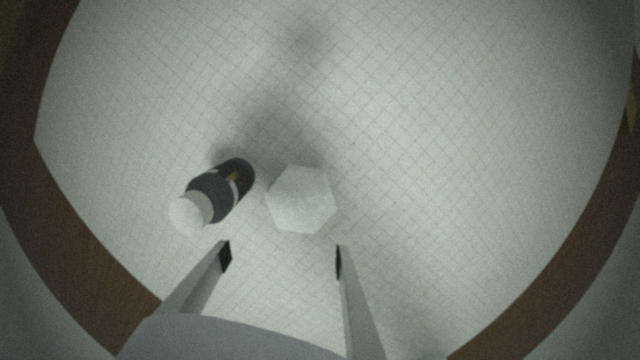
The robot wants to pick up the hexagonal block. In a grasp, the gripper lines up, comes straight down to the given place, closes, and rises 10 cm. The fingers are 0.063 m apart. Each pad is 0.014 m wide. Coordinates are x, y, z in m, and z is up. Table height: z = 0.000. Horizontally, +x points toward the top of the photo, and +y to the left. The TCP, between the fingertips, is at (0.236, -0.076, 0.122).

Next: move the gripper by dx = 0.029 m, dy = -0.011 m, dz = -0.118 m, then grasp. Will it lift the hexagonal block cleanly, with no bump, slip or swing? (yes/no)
no
